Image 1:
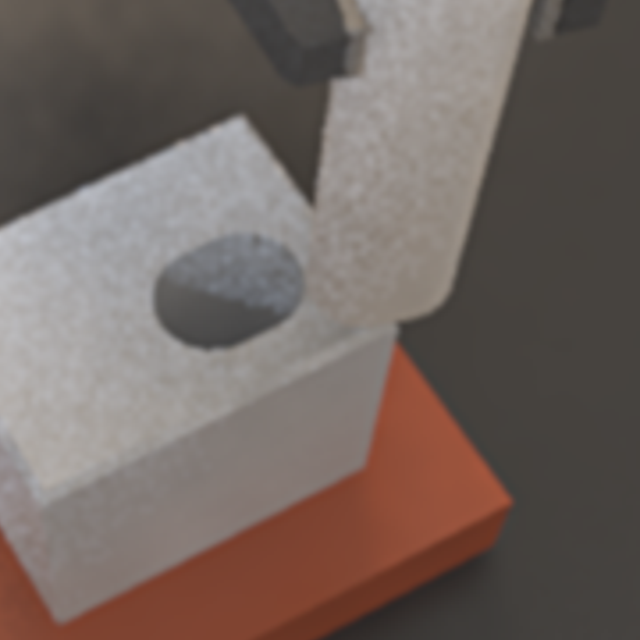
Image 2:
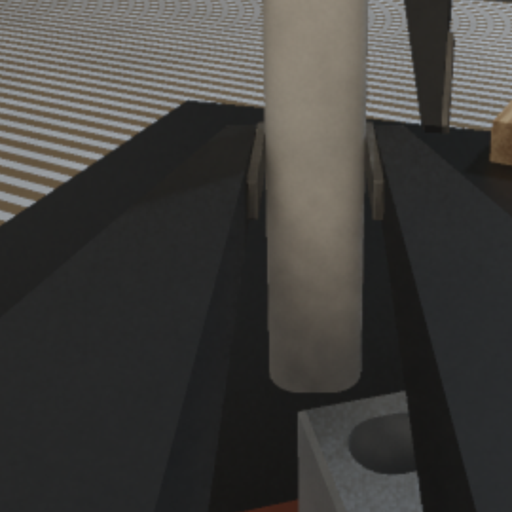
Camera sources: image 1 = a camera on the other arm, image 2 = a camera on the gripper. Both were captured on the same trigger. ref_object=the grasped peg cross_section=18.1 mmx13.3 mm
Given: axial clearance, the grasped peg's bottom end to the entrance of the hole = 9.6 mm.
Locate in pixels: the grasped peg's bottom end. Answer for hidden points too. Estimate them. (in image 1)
(378, 277)
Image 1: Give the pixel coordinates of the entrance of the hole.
(228, 290)
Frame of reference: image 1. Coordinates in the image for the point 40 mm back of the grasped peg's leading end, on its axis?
(426, 48)
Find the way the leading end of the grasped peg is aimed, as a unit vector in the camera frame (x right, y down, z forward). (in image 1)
[0.03, 0.38, 0.93]
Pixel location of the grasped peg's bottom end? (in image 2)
(315, 371)
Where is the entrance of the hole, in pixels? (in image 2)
(400, 441)
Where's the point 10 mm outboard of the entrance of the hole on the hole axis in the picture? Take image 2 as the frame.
(402, 398)
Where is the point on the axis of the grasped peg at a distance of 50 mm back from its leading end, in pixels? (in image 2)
(315, 135)
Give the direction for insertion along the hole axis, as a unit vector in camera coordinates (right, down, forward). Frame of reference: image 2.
[0.00, 0.95, 0.31]
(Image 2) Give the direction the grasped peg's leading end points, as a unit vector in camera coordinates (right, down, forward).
[0.00, 0.95, 0.31]
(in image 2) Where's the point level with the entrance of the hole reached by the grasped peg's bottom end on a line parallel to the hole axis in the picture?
(315, 411)
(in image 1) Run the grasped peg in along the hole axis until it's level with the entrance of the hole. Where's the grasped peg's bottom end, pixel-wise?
(369, 320)
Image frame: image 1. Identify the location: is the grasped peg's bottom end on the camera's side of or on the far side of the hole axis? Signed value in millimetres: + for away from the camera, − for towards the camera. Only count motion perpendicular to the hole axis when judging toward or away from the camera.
-2
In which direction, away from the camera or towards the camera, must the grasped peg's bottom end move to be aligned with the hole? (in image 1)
Away
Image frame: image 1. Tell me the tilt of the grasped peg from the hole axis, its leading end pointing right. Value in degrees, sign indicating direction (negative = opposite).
0
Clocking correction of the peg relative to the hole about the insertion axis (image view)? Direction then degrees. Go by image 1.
CCW 16 deg
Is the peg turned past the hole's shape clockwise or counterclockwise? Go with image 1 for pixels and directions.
clockwise
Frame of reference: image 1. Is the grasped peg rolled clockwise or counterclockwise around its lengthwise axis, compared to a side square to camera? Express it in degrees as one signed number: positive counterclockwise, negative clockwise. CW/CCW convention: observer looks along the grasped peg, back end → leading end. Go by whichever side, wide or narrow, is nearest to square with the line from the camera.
26
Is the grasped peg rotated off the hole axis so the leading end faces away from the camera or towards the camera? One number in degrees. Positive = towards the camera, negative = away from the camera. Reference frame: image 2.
0
